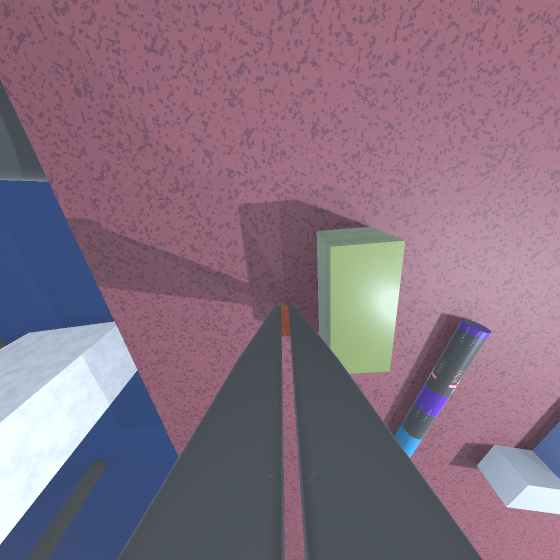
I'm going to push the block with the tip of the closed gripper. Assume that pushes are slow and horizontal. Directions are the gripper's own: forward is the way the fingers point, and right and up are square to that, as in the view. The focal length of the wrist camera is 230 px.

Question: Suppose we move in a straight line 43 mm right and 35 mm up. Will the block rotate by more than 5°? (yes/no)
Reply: yes
